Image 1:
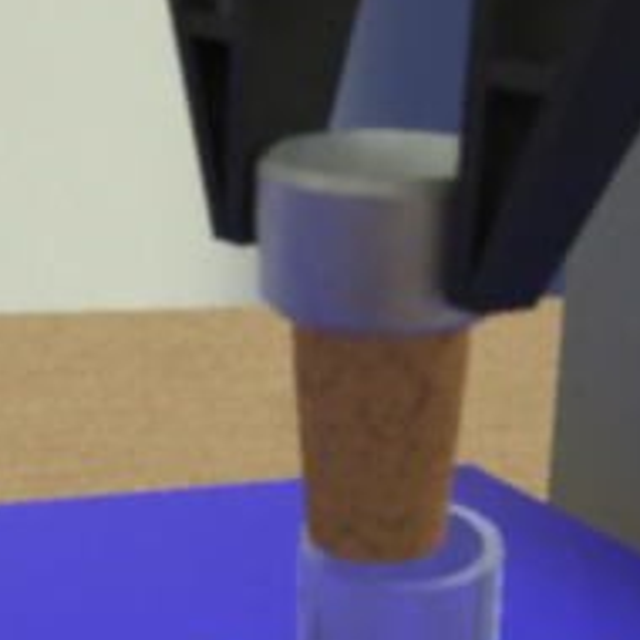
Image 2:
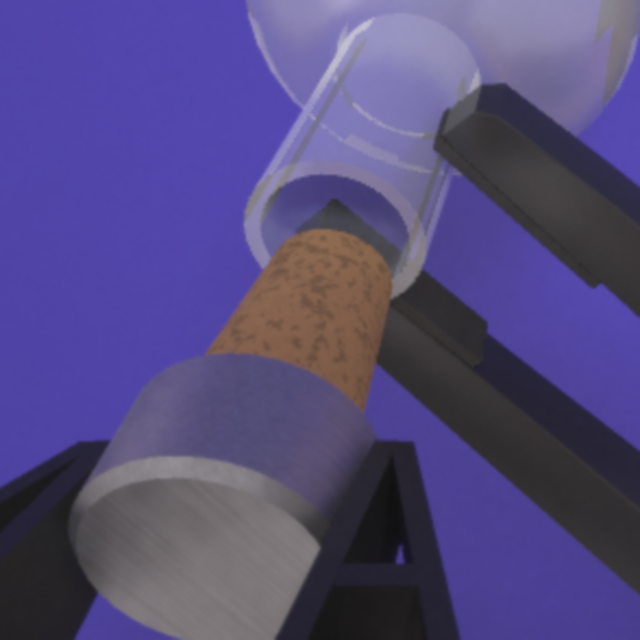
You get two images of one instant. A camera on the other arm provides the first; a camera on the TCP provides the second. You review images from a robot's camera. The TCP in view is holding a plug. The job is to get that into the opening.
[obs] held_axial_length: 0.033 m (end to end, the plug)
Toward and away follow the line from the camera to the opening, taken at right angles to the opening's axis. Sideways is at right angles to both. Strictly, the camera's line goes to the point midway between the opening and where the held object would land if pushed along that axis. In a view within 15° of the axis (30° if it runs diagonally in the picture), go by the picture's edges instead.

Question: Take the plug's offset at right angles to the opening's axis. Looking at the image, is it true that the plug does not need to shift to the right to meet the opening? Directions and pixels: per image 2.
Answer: Yes
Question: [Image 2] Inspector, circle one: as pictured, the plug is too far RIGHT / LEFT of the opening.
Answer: Right
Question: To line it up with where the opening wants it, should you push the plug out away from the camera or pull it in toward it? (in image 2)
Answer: Pull in
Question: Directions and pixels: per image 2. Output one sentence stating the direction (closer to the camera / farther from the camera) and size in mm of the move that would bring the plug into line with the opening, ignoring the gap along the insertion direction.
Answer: Move it 3 mm closer to the camera.
